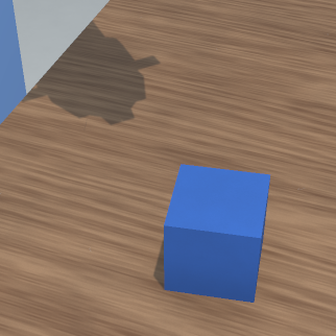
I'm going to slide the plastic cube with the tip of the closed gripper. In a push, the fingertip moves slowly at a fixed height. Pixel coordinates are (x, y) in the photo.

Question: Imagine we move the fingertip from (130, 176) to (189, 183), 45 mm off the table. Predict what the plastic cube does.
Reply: It slides, and turns clockwise by about 20° (seen from above).

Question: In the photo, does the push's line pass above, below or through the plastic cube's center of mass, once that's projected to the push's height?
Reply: Above it

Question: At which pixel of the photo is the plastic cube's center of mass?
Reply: (217, 232)
